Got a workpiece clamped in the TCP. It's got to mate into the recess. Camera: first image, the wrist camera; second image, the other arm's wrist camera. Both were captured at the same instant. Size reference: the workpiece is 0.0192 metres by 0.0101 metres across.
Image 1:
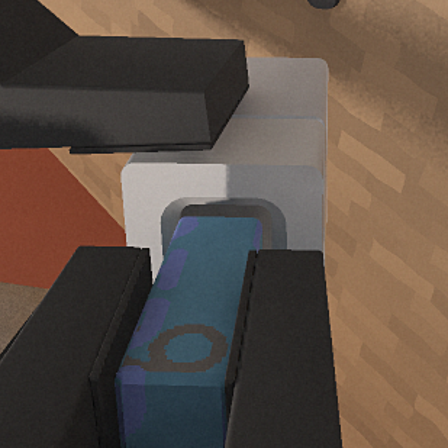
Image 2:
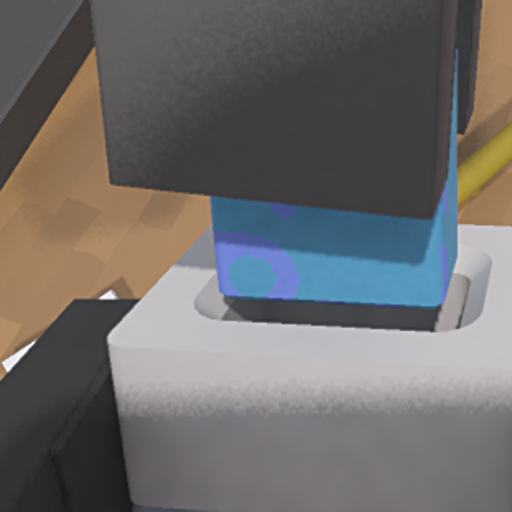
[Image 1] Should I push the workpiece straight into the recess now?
Yes. It's lined up and straight, so slide it straight in.
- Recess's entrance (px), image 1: (225, 285)
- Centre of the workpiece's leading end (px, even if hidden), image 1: (223, 282)
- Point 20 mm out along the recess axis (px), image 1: (197, 399)
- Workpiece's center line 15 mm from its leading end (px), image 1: (202, 363)
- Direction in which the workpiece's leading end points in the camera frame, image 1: [0.03, -0.32, 0.95]
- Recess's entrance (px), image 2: (350, 279)
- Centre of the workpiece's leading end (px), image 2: (343, 278)
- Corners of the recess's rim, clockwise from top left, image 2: (259, 244), (472, 254), (456, 319), (211, 306)
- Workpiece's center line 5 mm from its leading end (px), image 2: (341, 226)
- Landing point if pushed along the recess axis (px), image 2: (343, 280)
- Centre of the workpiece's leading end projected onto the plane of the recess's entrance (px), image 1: (223, 282)

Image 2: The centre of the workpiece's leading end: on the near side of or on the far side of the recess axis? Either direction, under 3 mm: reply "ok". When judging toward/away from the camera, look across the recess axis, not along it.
ok
